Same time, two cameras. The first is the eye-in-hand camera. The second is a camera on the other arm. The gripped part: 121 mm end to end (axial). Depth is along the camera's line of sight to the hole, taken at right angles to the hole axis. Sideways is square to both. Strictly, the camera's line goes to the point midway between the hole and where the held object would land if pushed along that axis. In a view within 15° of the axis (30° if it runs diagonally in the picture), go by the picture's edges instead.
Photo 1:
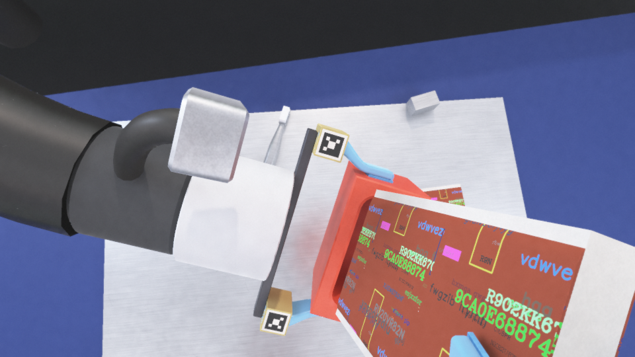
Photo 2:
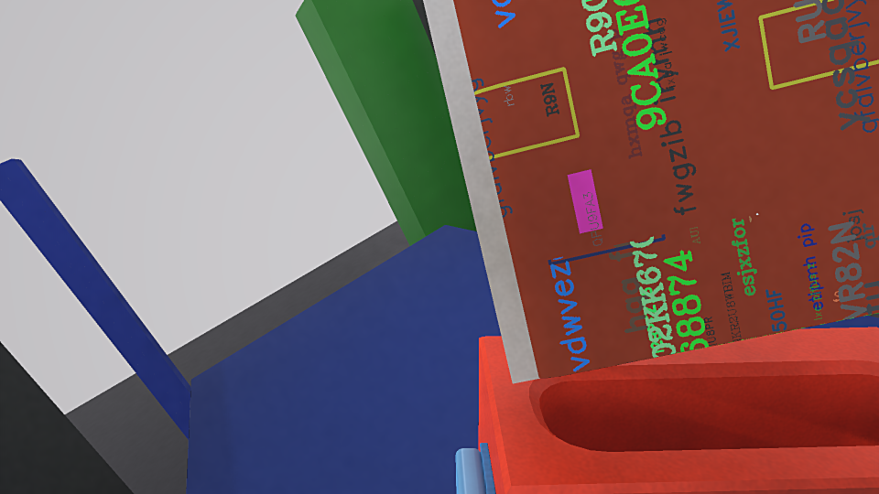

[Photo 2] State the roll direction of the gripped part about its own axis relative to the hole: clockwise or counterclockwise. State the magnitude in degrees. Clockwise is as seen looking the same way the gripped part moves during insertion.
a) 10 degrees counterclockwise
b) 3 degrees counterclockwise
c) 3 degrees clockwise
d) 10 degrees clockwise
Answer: c

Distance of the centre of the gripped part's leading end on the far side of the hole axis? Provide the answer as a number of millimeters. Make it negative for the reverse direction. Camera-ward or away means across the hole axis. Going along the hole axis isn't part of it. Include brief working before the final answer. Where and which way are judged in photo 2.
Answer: Photo 2: tip at (719, 320), hole at (746, 399)
Photo 1: tip at (370, 256), hole at (363, 256)
Let g be the gap along the axis, d the offset away from photo 2's camera, and s the offset to the right in photo 2
s ≈ -6.1 mm
In photo 2 it looks 11.5 mm out along the axis: 0.86 g + 0.51 d + 0.02 s = 11.5
In photo 1 it looks 0.7 mm out along the axis: 0.41 g + 0.83 d + 0.37 s = 0.7
Solving: g = 16.1 mm, d = -4.4 mm
So: -4.4

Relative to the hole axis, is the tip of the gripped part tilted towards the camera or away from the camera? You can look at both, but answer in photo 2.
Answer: towards

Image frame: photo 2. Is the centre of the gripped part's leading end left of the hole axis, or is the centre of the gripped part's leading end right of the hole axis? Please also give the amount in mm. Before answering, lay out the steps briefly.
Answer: Tip at (719, 320), hole at (746, 399)
Gap along the axis ≈ 16.1 mm
Pushed straight in, it lands at (705, 401)
Its miss has a component of 40.0 px left
Scale that way ≈ 6.57 px/mm
Offset = 40.0 / 6.57 = 6.1 mm
So: left, 6.1 mm

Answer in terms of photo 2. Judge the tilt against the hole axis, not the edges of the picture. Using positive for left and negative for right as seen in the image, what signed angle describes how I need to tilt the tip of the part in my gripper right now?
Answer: 17°

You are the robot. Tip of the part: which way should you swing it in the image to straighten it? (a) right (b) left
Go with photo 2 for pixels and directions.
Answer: b
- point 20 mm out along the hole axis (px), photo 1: (366, 271)
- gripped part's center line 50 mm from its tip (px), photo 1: (415, 287)
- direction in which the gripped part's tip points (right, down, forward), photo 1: [-0.24, -0.05, 0.97]
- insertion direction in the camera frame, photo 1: [0.02, -0.19, 0.98]
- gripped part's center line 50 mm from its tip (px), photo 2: (664, 22)
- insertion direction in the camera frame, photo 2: [0.02, 0.95, 0.32]
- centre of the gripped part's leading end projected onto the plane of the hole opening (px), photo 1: (366, 245)

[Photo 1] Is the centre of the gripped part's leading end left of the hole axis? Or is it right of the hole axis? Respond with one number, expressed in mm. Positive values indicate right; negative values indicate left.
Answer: 3.9

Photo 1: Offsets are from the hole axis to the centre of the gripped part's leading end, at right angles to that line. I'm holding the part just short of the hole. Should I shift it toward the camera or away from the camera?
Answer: I should shift it away from the camera.

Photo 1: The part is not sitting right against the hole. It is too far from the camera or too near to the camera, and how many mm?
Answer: Too near to the camera, by 6.3 mm.

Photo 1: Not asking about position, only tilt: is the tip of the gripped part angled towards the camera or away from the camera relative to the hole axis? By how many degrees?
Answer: away, 4 degrees

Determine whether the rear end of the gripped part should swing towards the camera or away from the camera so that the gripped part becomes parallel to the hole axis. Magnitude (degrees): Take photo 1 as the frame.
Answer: away, 4 degrees
